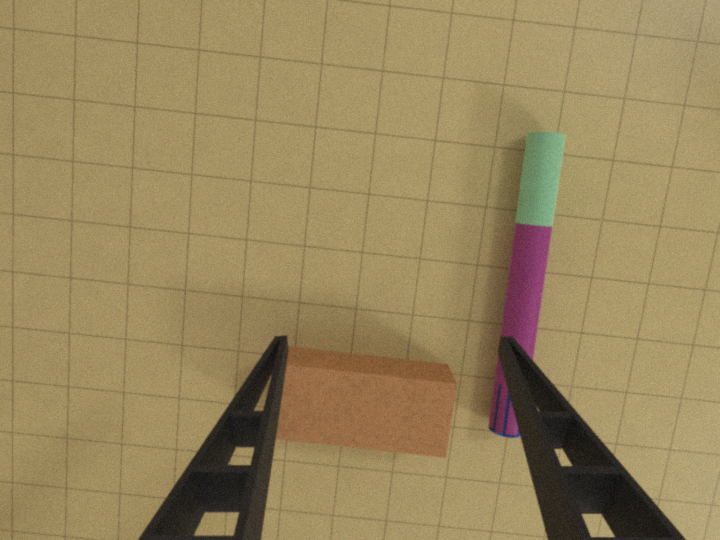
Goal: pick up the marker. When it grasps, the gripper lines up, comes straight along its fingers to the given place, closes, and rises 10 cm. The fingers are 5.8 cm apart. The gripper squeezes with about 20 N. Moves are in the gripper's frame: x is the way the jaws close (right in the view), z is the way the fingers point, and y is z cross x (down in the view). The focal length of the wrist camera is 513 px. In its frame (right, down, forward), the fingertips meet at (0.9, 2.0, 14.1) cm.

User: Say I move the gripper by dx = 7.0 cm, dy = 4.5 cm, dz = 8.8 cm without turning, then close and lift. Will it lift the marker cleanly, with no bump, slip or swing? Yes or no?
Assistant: Yes

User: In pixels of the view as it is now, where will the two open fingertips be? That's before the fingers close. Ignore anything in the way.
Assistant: (467, 288) and (592, 288)

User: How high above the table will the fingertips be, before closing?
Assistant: 0.8 cm

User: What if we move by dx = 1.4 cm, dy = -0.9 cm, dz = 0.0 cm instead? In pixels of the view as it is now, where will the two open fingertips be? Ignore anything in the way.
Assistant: (339, 319) and (557, 319)

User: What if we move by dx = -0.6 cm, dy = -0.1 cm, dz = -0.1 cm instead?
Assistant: (264, 344) and (477, 344)

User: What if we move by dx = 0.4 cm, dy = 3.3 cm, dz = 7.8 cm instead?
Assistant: (324, 278) and (457, 278)

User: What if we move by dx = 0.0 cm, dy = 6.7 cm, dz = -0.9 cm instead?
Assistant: (300, 512) and (474, 512)

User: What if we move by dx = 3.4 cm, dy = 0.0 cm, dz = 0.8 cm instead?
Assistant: (409, 324) and (611, 324)

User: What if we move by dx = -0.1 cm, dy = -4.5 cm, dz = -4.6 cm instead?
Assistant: (221, 324) and (604, 326)

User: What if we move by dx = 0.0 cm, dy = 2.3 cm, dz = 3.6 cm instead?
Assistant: (304, 322) and (467, 323)
